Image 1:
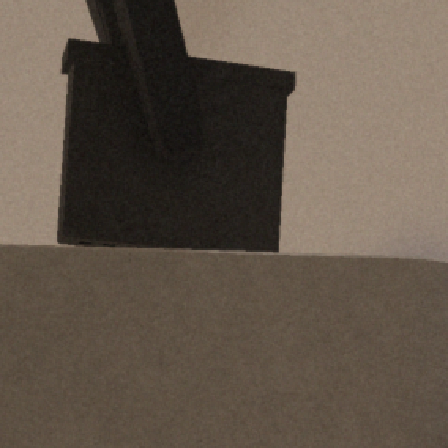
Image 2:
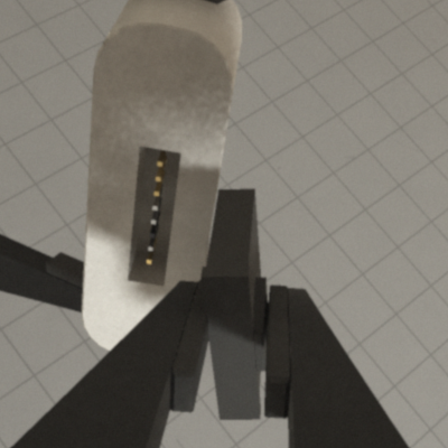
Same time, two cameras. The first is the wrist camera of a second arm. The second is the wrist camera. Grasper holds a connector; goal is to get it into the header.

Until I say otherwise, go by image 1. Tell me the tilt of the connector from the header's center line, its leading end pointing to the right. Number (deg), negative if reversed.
-2

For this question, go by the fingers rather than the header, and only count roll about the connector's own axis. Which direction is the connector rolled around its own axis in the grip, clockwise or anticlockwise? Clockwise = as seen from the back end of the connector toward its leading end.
Anticlockwise

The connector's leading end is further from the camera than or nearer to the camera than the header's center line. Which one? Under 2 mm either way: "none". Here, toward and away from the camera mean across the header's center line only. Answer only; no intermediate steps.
Further

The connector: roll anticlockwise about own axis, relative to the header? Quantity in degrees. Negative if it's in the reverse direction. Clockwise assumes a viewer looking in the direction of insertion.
13

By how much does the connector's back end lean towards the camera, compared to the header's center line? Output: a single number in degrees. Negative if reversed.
0

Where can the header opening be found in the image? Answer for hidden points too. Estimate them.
(157, 266)

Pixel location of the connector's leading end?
(167, 251)

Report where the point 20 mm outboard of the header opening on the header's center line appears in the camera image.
(163, 56)

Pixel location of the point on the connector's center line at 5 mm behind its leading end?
(170, 204)

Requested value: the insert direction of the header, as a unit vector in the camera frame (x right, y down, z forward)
[-0.03, 1.00, -0.07]

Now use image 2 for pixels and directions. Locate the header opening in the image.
(152, 220)

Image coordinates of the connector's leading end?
(242, 255)

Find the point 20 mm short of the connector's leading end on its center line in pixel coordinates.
(233, 351)

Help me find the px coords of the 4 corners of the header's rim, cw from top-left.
(139, 145), (181, 153), (164, 286), (127, 280)

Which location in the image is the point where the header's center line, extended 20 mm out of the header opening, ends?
(128, 305)

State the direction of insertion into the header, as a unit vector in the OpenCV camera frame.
[0.03, -0.58, 0.81]

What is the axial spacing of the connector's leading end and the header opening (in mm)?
3.9 mm

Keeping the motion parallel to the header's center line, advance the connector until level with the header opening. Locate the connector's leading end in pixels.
(244, 240)

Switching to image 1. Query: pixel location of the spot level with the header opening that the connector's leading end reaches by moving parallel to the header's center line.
(166, 288)

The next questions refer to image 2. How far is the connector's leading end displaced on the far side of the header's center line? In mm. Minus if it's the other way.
0.4
